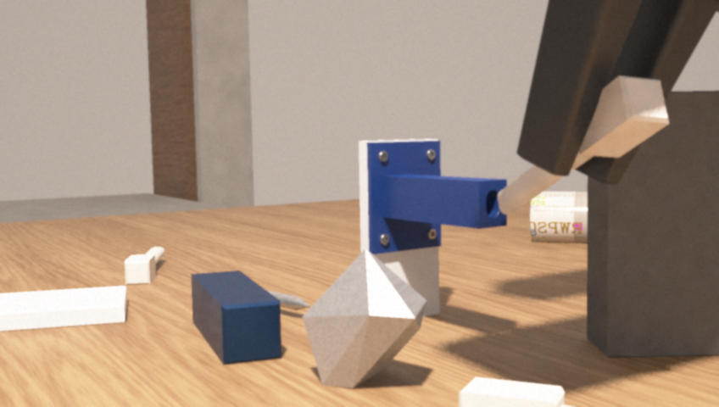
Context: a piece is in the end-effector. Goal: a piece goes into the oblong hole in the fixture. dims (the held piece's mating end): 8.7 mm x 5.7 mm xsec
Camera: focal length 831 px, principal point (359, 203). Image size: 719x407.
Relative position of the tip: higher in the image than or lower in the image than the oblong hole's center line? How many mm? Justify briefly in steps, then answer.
Tip at (505, 202), oblong hole at (493, 203)
Gap along the axis ≈ 6.0 mm
Pushed straight in, it lands at (493, 201)
Its miss has a component of 2.1 px up in the image
Scale that way ≈ 2.98 px/mm
Offset = 2.1 / 2.98 = 0.7 mm
So: 0.7 mm higher
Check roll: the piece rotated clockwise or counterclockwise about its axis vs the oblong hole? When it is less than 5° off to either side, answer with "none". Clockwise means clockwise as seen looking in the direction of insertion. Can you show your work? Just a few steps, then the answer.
Across its tip, its midline runs from (504, 190) to (507, 215)
Matched to the oblong hole, that would run from (502, 190) to (509, 214)
So it's rolled about 9° clockwise
So: Clockwise
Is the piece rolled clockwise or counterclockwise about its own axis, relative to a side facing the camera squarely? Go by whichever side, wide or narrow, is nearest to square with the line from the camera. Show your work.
Across its tip, its midline runs from (504, 190) to (507, 215)
Square to the camera, that would run from (497, 192) to (513, 213)
So it's rolled about 35° clockwise
So: Clockwise
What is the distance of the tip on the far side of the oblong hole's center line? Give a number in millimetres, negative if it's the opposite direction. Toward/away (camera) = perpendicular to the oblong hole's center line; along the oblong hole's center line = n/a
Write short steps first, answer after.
Tip at (505, 202), oblong hole at (493, 203)
Gap along the axis ≈ 6.0 mm
Pushed straight in, it lands at (493, 201)
Its miss has a component of 0.2 px towards the camera
Scale that way ≈ 2.17 px/mm
Offset = 0.2 / 2.17 = 0.1 mm
So: -0.1
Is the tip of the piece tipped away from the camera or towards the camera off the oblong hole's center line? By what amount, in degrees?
18° away
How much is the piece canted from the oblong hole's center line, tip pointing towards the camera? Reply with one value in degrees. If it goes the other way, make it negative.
-18
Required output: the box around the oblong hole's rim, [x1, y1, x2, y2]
[486, 190, 499, 216]
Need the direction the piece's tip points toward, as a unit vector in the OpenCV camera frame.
[-0.30, 0.34, 0.89]
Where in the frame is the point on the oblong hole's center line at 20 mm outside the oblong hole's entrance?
(537, 207)
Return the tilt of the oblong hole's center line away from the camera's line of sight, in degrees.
44
